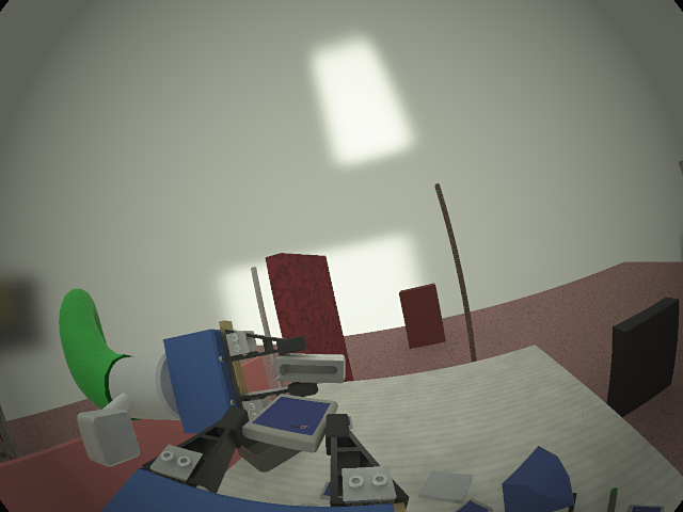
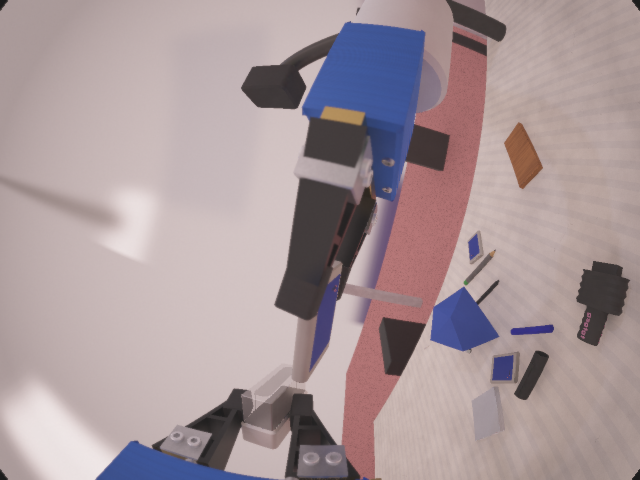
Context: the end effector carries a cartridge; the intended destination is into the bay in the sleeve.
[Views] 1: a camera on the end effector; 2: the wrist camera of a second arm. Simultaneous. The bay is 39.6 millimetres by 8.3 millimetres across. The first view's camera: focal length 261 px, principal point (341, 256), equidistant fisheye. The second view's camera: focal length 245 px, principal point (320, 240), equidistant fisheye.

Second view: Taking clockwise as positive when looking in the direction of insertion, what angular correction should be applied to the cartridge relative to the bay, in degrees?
-2°

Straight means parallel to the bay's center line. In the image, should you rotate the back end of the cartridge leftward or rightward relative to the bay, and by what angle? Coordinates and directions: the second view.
Leftward, 4°

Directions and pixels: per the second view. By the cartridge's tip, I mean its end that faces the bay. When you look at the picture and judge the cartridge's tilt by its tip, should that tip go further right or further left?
The tip should go further right.

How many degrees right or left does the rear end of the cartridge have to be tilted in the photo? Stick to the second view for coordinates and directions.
4° left.

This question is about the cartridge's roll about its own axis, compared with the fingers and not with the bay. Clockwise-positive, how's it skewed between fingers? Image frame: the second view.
+2°

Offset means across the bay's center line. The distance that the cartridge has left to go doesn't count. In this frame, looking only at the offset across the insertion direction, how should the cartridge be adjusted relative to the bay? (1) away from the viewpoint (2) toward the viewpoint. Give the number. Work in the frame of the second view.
1

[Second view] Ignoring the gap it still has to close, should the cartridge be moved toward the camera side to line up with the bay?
No

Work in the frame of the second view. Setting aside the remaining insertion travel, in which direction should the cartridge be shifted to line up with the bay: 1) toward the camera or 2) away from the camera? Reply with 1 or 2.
2

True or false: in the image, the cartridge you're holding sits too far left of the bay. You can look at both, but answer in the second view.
False

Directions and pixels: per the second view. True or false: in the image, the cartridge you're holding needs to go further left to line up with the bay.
True

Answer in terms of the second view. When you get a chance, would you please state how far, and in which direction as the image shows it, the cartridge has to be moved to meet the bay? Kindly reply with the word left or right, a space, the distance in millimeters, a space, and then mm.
left 17.5 mm

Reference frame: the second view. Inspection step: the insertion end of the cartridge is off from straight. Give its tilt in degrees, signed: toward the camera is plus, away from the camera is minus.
-14°

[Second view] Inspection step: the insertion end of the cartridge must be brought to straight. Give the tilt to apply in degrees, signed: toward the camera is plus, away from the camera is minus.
14°

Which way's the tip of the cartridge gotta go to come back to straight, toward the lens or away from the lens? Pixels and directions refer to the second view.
Toward
